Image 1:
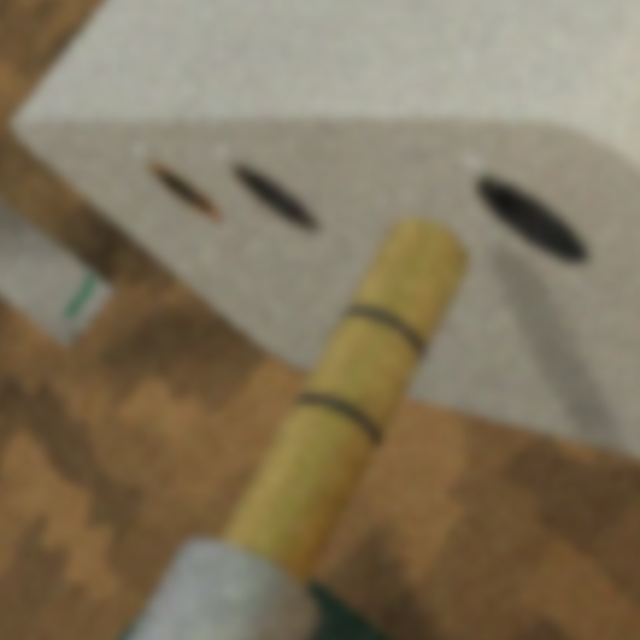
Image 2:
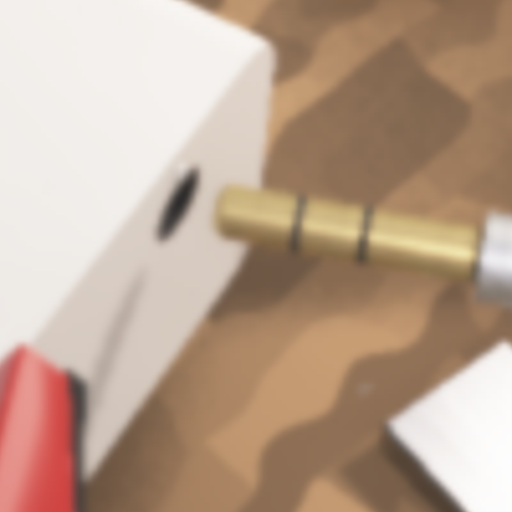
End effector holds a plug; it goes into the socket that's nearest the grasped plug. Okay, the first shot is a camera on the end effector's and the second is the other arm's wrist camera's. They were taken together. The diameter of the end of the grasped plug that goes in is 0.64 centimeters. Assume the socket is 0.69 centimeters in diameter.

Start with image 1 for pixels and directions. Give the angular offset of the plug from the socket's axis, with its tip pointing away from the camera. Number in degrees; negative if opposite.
18
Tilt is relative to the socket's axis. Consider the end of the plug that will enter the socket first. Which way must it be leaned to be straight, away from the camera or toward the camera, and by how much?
Toward the camera, 18°
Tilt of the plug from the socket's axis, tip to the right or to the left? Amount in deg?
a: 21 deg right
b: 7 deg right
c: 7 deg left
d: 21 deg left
c
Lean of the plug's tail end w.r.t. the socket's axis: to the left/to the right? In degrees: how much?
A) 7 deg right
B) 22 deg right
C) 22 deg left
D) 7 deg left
A
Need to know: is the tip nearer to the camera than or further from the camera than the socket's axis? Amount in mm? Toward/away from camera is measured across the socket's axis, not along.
nearer, 0.9 mm
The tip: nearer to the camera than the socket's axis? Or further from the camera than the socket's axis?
nearer
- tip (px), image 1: (434, 239)
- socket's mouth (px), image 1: (531, 220)
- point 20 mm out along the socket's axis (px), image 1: (372, 444)
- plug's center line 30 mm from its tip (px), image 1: (249, 586)
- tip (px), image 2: (216, 209)
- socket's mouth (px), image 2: (178, 204)
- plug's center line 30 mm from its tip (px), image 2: (481, 256)
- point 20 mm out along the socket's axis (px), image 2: (329, 282)
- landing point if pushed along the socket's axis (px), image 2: (174, 187)
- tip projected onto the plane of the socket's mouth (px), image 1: (478, 177)
